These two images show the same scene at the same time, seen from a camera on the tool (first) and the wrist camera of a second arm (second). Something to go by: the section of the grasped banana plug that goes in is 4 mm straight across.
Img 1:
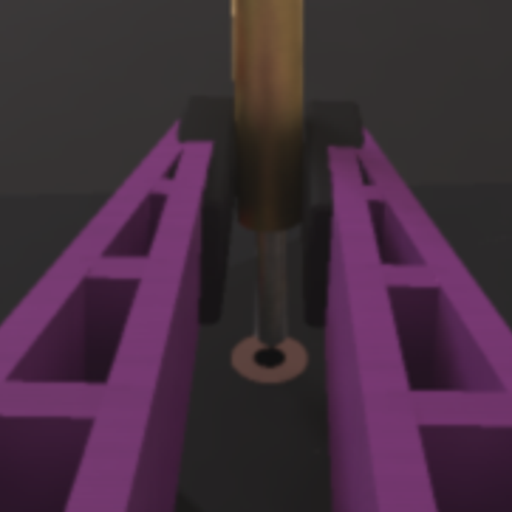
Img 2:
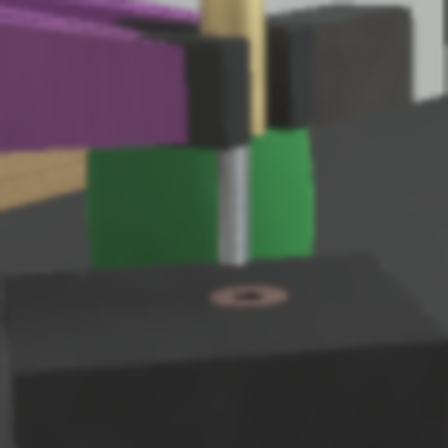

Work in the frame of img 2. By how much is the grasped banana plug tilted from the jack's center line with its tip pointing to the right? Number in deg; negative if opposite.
-2
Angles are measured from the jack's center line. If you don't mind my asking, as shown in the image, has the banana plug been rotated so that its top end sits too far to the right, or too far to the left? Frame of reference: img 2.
Its top end sits 2° too far to the right.
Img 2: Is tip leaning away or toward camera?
toward
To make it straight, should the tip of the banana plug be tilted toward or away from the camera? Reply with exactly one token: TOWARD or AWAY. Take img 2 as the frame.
AWAY
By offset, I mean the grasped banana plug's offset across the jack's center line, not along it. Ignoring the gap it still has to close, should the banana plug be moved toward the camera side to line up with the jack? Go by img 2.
Yes
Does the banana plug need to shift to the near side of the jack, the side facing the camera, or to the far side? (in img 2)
near
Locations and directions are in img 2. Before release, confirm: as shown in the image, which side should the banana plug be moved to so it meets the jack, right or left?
Right
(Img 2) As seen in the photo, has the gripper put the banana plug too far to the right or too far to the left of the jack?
It has put it too far to the left.
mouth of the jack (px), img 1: [269, 357]
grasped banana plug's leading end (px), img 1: [271, 340]
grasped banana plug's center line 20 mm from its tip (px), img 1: [270, 201]
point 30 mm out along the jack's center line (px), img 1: [279, 151]
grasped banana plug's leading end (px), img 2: [233, 265]
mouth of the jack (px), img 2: [248, 296]
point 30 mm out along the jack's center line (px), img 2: [241, 75]
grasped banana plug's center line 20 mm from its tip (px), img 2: [233, 117]
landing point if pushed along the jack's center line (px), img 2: [234, 295]
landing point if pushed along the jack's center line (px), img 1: [270, 367]
